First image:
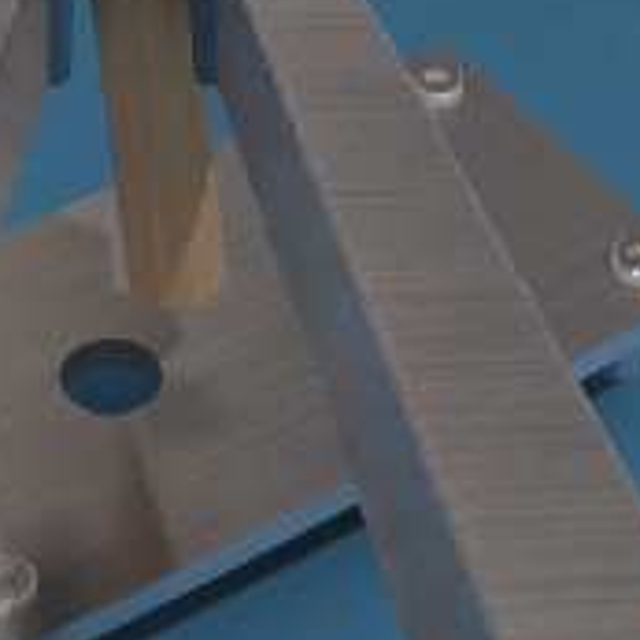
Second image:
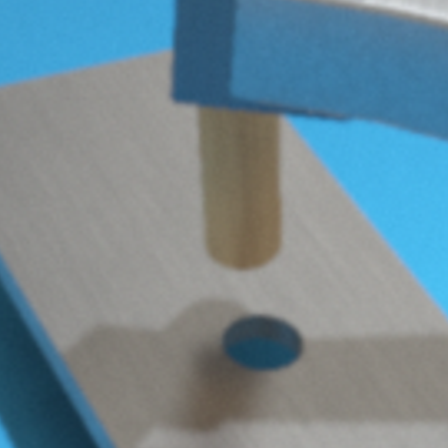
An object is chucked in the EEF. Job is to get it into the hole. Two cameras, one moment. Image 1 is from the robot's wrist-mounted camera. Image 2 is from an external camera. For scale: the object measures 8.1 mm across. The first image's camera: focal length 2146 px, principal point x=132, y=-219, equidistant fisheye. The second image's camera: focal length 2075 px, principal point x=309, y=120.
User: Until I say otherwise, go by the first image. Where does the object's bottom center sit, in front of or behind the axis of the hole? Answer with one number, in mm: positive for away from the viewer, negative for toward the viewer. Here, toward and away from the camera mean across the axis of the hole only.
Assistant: 3

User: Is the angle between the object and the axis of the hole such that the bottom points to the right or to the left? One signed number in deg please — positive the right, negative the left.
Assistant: 6

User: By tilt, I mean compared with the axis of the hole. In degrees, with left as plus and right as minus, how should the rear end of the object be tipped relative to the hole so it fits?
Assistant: -6°

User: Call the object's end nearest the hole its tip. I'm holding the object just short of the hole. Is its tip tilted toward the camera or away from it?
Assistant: Toward the camera.

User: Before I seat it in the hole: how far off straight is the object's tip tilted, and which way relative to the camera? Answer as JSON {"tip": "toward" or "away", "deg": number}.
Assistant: {"tip": "toward", "deg": 5}
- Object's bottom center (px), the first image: x=177, y=283
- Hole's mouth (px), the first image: x=111, y=375
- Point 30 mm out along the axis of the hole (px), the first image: x=108, y=107
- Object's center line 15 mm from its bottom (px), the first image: x=160, y=139
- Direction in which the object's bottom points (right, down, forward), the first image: [0.10, 0.89, 0.44]
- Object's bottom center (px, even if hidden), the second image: x=243, y=247
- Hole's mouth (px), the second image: x=262, y=342
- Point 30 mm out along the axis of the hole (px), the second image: x=288, y=111
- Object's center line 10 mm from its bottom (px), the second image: x=240, y=177
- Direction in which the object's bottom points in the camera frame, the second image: [0.01, 0.74, 0.67]
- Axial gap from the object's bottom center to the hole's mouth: 8 mm
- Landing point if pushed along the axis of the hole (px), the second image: x=237, y=303
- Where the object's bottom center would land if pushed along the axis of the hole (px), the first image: x=176, y=348
